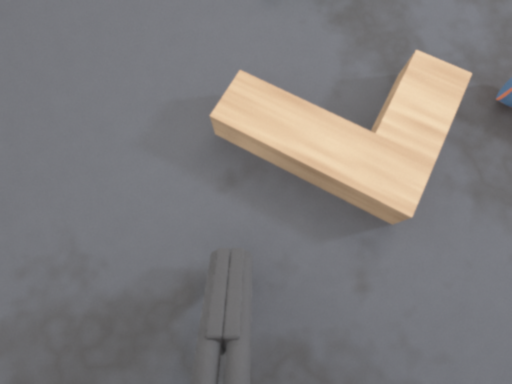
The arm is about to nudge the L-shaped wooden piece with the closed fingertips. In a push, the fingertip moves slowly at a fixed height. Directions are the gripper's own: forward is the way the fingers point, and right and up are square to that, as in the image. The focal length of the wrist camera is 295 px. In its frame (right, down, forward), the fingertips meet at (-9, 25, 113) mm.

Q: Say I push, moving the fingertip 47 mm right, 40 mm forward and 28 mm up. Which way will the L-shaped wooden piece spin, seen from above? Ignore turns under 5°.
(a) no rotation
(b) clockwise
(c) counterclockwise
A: a
